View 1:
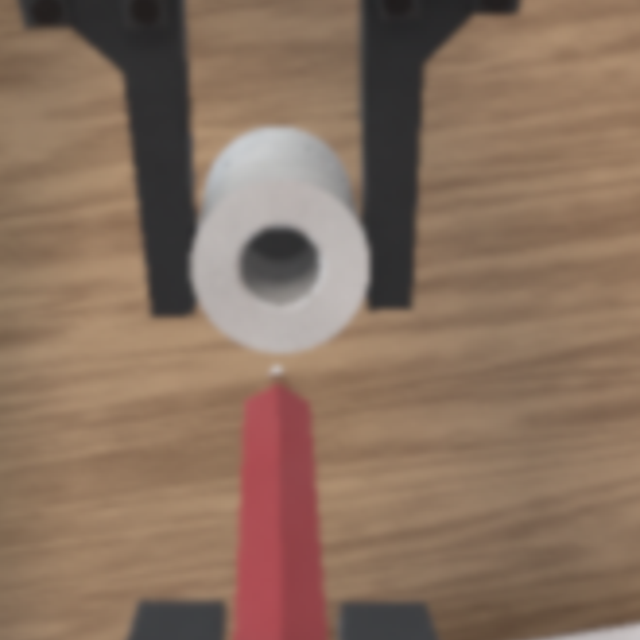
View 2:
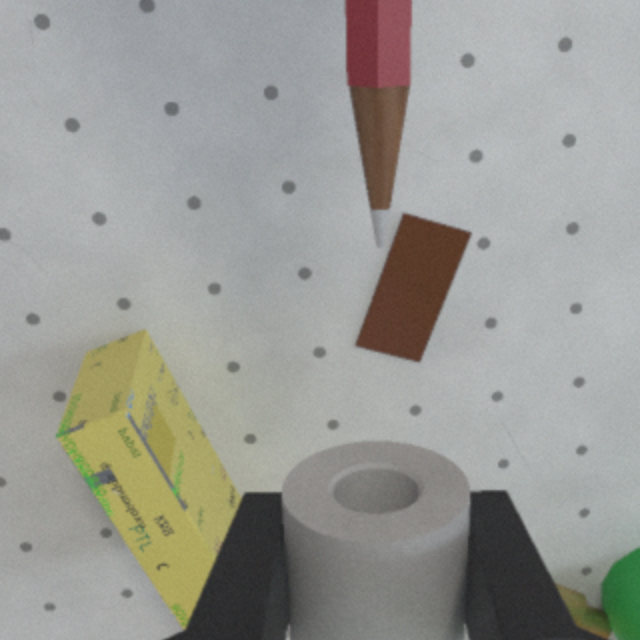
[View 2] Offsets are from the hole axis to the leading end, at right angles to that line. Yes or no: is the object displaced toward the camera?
No

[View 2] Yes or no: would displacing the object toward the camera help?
Yes

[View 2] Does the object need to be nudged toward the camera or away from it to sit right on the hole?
Toward it

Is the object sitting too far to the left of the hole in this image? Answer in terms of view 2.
No
